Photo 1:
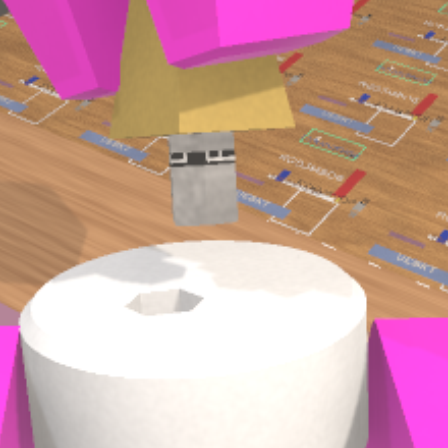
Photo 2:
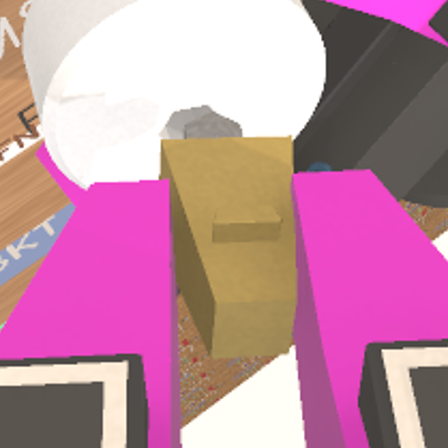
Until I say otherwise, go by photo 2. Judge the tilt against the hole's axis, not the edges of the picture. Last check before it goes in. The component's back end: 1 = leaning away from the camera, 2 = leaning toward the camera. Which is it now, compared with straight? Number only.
2
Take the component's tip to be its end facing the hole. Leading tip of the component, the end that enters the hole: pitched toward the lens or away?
Away
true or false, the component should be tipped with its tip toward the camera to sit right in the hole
true
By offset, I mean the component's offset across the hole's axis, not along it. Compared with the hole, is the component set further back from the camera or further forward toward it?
Further forward
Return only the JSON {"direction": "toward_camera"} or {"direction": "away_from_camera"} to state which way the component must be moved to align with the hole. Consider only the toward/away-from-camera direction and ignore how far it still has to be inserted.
{"direction": "away_from_camera"}
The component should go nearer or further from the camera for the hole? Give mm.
Further, 5.5 mm.
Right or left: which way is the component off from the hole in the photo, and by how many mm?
Right, 1.9 mm
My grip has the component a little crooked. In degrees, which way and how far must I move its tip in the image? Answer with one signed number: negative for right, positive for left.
7°
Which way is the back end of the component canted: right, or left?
It's canted left.
